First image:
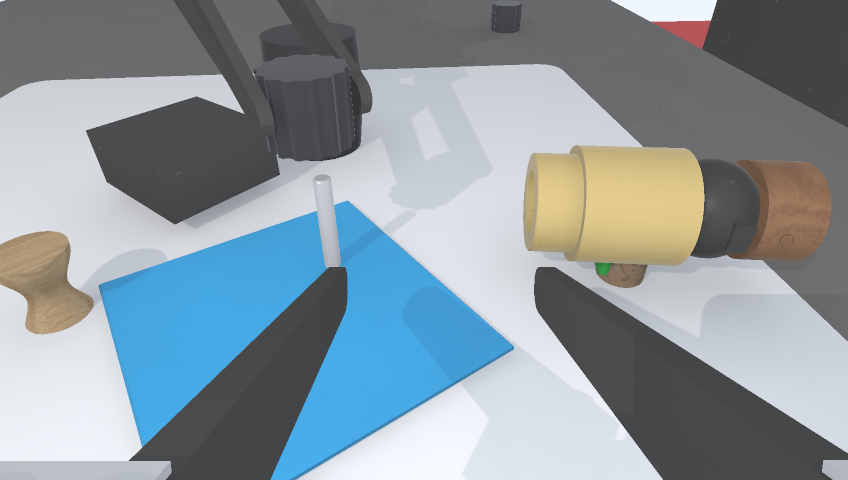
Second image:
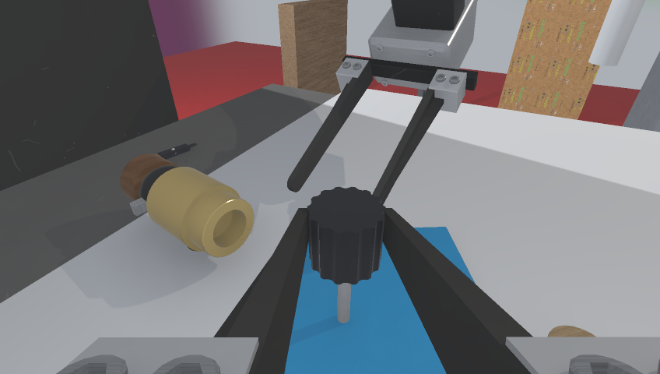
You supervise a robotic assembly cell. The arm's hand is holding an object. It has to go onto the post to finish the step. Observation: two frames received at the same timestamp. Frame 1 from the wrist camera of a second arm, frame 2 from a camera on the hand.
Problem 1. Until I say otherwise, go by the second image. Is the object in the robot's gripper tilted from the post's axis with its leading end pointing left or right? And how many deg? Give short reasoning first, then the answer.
Leading end at x=345, y=257
20 mm back along its center line: x=346, y=213
If it were straight, that would be at x=346, y=213
The difference has a component of 0.2 px left
At about 3.04 px/mm, that's 0.2 / 3.04 = 0.1 mm
Its top leans asin(0.1 / 20) = 0° that way
So: 0°

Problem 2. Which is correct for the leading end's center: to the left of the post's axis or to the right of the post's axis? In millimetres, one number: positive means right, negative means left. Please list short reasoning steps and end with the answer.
Leading end at x=345, y=257, post at x=345, y=264
Gap along the axis ≈ 9.4 mm
Pushed straight on, it lands at x=344, y=275
Its miss has a component of 0.3 px left
Scale that way ≈ 2.61 px/mm
Offset = 0.3 / 2.61 = 0.1 mm
So: -0.1

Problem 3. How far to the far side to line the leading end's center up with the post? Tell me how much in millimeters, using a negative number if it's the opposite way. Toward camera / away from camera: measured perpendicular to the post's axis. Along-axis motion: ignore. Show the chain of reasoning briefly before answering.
The second image: leading end at x=345, y=257, post at x=345, y=264
The first image: leading end at x=311, y=142, post at x=321, y=177
Let g be the gap along the axis, d the offset away from the second image's camera, and s the offset to the right in the second image
s ≈ -0.1 mm
In the second image it looks 2.6 mm out along the axis: 0.7 g + 0.72 d = 2.6
In the first image it looks 10.8 mm out along the axis: 0.89 g - 0.45 d - 0.13 s = 10.8
Solving: g = 9.3 mm, d = -5.5 mm
So: 5.5
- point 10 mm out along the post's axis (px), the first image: x=317, y=147
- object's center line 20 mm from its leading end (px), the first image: x=302, y=74
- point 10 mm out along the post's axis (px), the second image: x=345, y=245
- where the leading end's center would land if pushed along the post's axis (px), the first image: x=315, y=170

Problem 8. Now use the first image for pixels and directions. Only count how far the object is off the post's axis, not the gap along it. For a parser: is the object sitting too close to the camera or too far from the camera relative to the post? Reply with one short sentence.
It is too far from the camera.
